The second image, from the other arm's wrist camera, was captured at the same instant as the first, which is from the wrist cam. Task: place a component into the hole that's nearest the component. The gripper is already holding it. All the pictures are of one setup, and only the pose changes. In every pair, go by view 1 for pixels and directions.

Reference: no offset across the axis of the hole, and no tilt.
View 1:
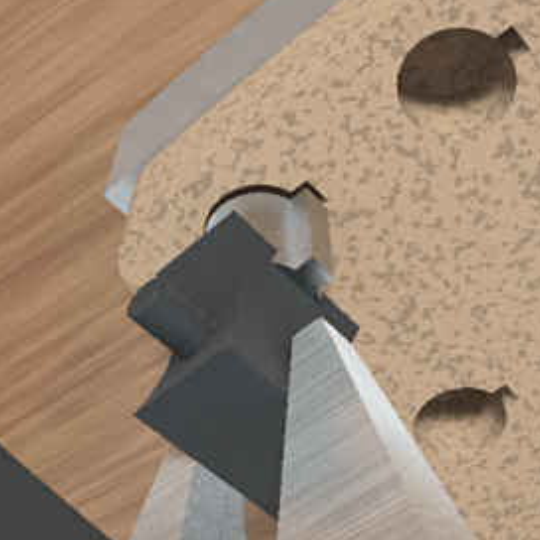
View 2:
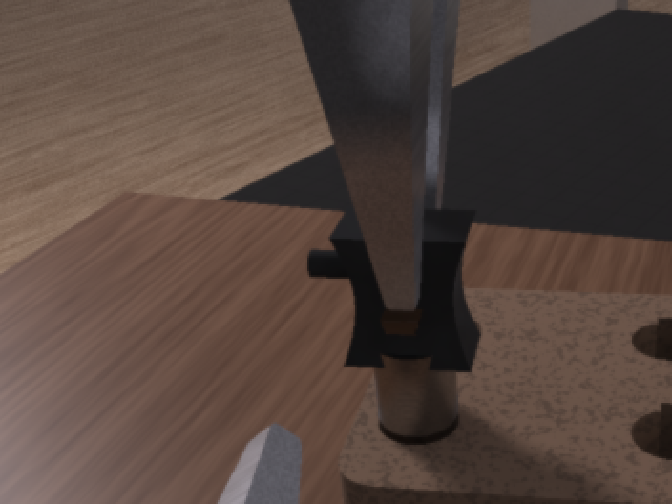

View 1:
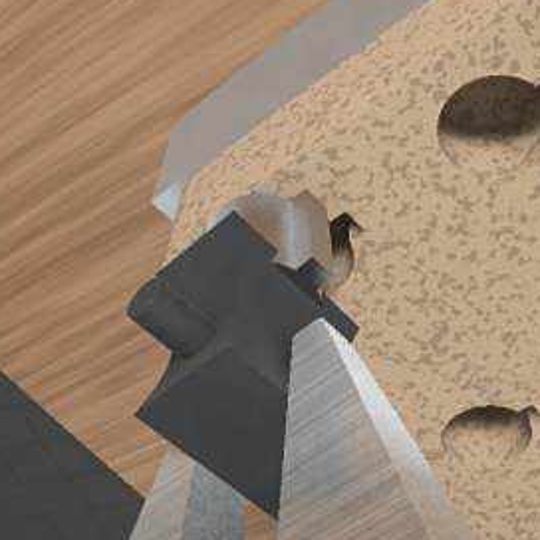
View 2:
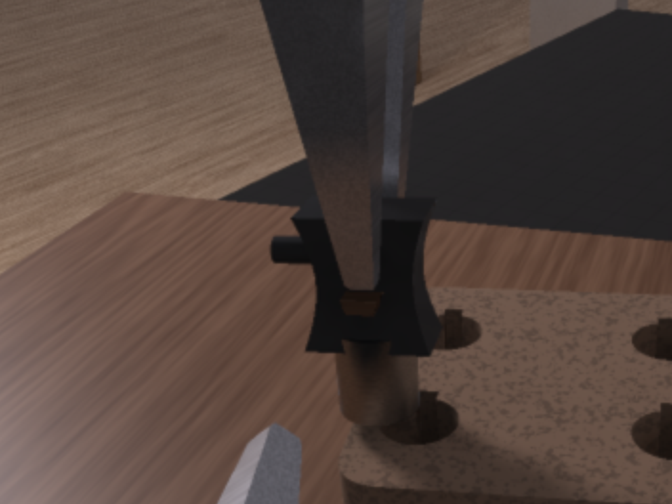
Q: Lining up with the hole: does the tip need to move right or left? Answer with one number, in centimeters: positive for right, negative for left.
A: 0.63

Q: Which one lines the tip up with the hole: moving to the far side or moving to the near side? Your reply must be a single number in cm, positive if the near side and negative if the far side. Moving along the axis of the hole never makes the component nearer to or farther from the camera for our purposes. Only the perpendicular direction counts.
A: -0.52

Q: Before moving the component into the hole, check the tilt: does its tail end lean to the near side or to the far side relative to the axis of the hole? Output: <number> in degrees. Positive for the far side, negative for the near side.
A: -5

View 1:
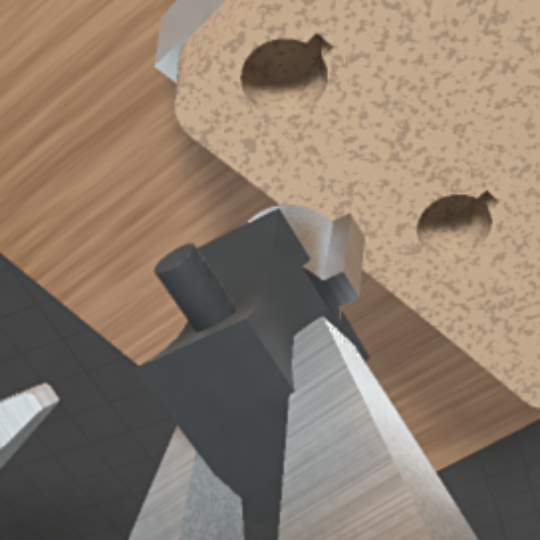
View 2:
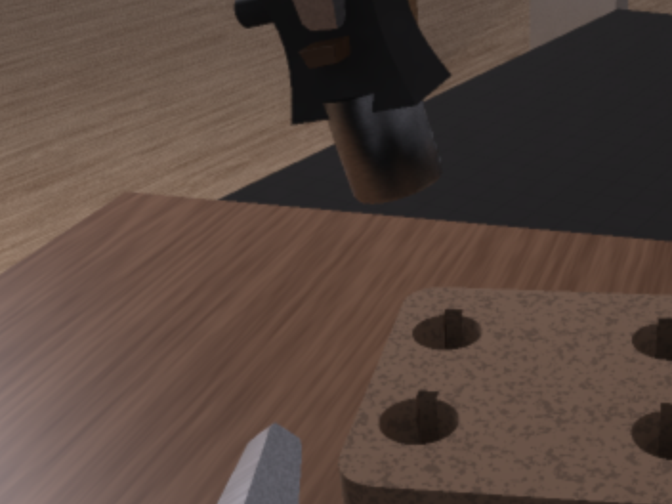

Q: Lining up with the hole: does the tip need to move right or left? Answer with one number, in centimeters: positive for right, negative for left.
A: 0.23

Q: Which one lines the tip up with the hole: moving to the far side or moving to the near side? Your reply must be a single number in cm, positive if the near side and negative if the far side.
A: 0.24

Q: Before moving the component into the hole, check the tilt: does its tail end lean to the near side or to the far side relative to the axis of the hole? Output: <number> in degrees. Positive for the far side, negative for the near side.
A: -11

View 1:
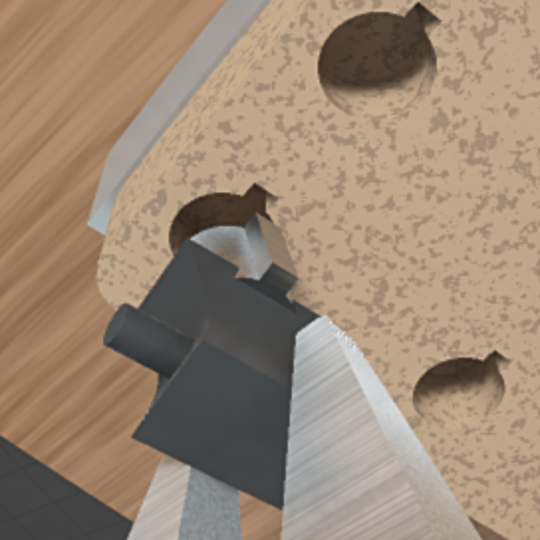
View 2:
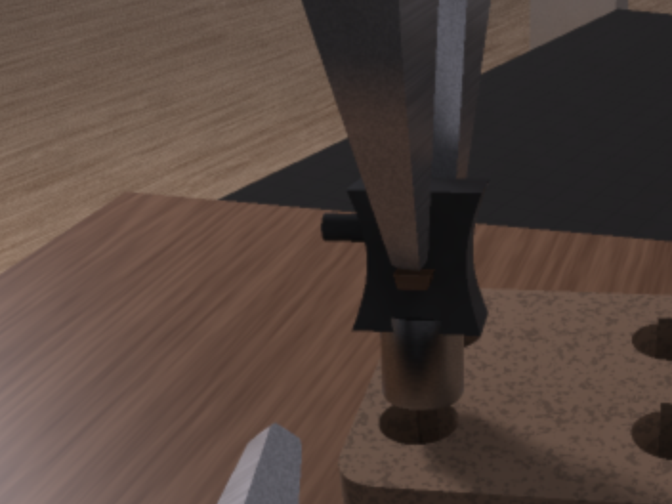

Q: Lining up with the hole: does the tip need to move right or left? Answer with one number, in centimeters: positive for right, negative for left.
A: -0.07

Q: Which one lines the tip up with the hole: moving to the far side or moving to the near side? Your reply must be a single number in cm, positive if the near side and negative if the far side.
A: 0.17

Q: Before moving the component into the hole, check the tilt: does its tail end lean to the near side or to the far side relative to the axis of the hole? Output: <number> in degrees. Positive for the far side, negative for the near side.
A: -9
